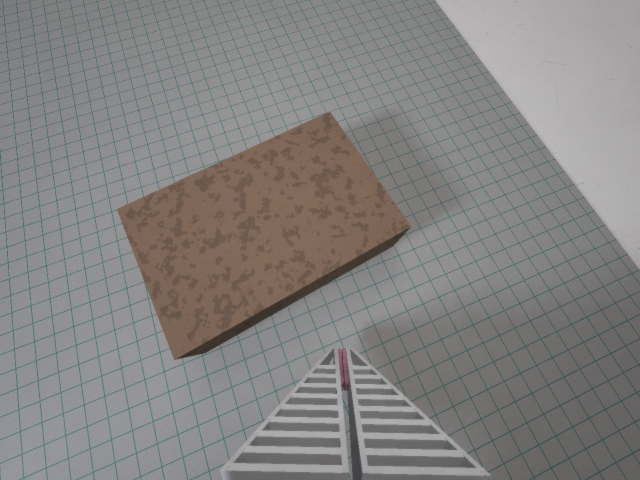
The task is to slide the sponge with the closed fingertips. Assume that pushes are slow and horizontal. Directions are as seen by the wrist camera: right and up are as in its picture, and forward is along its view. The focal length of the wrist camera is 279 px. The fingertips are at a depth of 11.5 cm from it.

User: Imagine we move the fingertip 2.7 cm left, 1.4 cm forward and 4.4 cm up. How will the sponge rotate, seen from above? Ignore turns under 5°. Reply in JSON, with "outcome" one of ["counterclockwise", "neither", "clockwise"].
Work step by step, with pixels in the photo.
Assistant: The push goes from (341, 352) to (279, 245).
In the photo, it goes mostly up.
The center of mass is at (269, 229).
The push's line passes through the center of mass.
Pushing up, through the center of mass, slides it with almost no turn.
Answer: {"outcome": "neither"}
